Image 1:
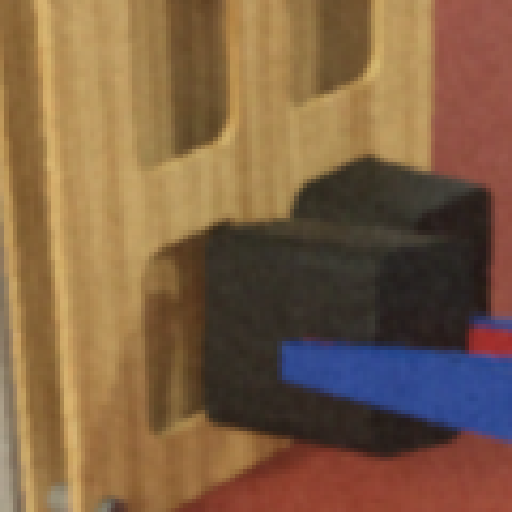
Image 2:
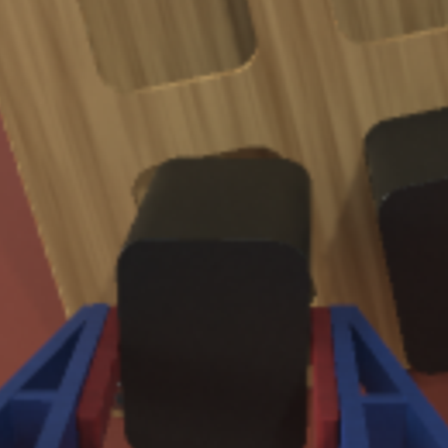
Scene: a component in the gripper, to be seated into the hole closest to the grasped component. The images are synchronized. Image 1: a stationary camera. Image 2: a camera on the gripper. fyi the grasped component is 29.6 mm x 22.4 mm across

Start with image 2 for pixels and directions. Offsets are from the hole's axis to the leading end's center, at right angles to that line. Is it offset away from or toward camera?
Toward
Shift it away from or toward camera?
Away
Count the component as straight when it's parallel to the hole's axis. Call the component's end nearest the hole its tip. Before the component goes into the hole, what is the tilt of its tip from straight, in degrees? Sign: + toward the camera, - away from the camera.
-7°
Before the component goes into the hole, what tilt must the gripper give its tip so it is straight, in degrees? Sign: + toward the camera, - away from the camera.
+7°
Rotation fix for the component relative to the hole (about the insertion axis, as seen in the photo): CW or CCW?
CCW
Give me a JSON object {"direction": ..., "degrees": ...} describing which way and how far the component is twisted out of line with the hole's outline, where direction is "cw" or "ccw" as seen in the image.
{"direction": "cw", "degrees": 12}
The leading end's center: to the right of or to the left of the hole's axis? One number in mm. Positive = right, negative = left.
1.0
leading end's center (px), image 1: (253,320)
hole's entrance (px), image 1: (195,328)
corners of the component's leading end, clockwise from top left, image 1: (204,227), (305,214), (300,408), (201,429)
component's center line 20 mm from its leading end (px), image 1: (358,338)
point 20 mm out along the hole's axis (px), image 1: (298,361)
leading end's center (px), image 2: (232,257)
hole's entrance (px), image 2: (226,246)
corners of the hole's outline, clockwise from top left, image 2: (126,171), (280,140), (322,316), (177,342)
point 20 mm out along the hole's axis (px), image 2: (221,315)
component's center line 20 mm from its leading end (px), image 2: (221,315)
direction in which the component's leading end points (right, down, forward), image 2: [0.04, -0.25, 0.97]
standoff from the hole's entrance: 9.9 mm
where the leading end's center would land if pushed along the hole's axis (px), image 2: (234,225)
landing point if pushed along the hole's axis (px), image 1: (203,305)
